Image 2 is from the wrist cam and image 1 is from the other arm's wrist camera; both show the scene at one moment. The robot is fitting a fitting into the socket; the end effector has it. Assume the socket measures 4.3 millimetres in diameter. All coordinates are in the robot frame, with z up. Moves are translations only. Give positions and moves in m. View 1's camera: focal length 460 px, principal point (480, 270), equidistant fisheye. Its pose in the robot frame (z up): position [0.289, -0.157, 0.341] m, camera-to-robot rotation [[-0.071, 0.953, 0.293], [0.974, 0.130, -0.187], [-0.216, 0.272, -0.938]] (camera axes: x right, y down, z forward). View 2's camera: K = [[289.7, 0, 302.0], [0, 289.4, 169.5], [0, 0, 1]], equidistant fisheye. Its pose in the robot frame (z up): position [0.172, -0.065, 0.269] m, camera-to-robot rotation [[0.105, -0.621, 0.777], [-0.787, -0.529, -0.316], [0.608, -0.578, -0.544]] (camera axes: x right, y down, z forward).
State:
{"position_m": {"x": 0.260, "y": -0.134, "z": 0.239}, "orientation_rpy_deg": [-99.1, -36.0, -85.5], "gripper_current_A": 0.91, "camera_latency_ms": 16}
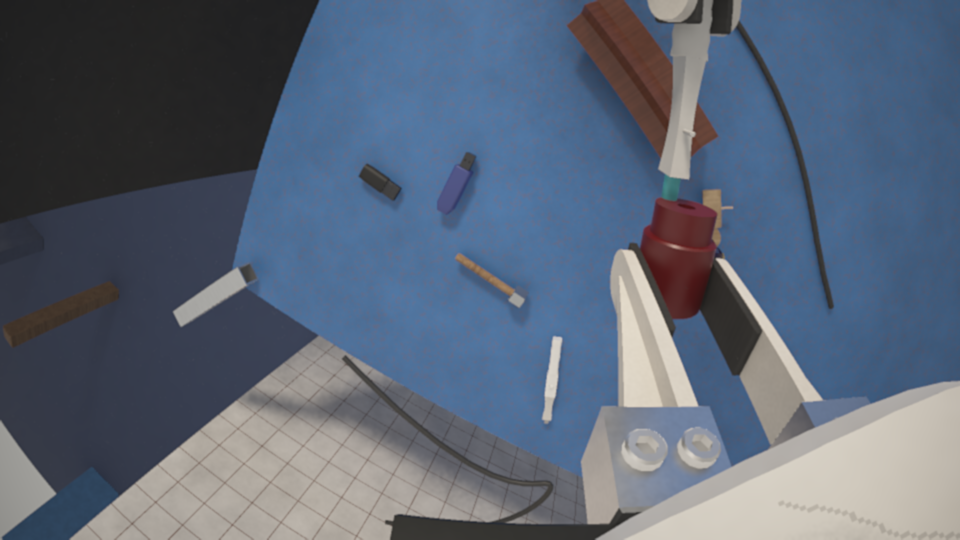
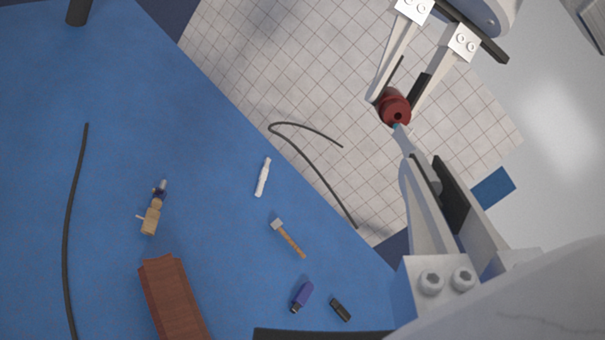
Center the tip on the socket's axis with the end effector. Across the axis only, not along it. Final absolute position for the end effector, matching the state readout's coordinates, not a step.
{"x": 0.261, "y": -0.131, "z": 0.243}
